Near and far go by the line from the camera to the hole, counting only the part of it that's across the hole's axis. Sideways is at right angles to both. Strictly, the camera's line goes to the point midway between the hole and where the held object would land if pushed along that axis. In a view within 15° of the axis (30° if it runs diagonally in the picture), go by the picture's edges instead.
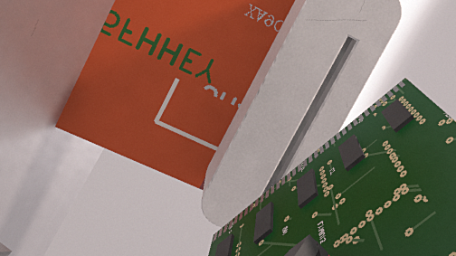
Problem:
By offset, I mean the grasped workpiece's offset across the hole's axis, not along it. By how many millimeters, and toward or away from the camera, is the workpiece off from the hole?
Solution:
2.8 mm toward the camera.
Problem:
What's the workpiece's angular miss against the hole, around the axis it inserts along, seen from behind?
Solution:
20 degrees clockwise
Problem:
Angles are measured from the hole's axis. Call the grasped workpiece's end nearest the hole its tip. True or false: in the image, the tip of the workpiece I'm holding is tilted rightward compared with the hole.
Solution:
True
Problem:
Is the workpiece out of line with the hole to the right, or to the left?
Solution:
left
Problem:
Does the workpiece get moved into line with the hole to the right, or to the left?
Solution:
right
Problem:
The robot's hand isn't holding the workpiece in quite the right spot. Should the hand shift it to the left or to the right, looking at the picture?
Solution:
It should shift it to the right.
